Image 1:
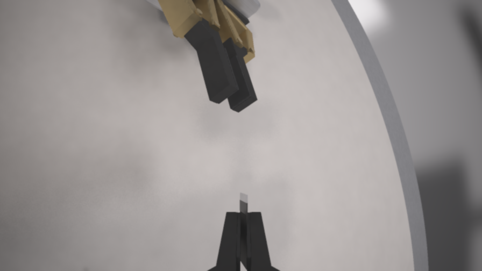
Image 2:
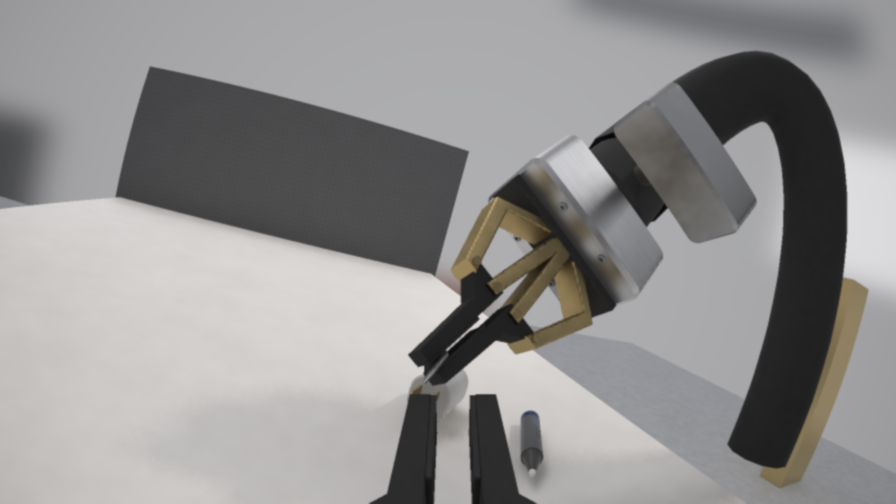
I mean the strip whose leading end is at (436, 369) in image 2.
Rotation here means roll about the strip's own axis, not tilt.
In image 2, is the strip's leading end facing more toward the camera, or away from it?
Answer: toward
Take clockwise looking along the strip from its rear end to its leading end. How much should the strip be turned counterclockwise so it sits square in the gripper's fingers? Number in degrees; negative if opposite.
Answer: 14
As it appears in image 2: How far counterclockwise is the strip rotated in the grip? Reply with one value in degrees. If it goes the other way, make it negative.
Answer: 14
